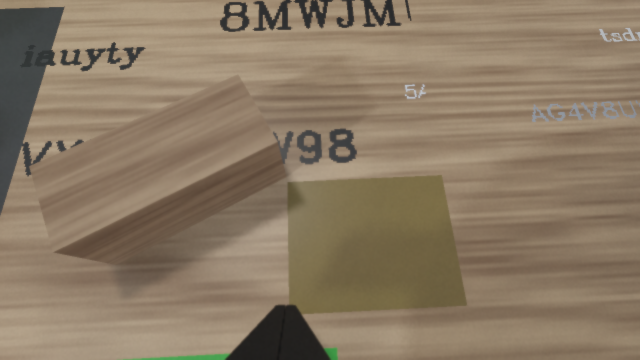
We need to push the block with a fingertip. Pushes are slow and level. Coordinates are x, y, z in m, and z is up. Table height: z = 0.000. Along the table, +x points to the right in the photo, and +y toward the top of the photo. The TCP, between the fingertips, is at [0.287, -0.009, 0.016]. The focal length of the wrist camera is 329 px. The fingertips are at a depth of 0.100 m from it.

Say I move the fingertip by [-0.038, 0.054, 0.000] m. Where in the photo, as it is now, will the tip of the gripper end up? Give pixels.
[186, 150]

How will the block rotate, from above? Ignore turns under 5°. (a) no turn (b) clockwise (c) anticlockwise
c

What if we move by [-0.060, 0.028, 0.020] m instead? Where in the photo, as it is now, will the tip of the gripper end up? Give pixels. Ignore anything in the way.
[65, 201]
